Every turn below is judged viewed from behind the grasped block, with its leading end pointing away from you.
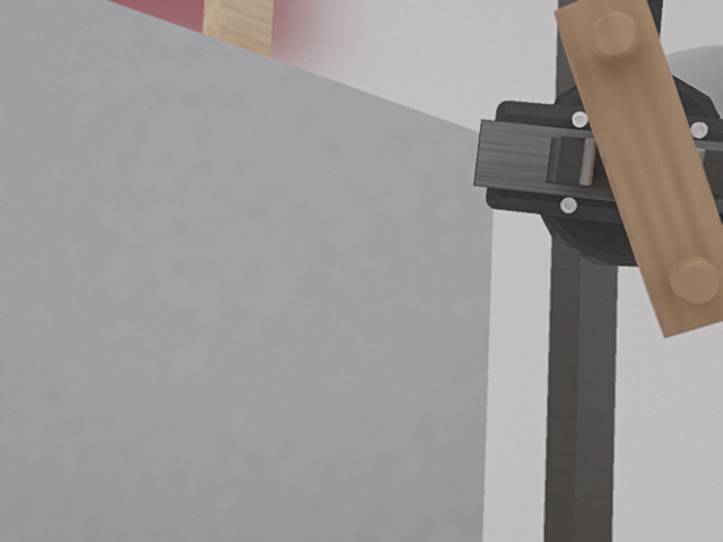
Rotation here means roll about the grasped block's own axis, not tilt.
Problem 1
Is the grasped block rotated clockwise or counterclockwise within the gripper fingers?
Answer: Clockwise
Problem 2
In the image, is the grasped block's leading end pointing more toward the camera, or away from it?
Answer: Toward
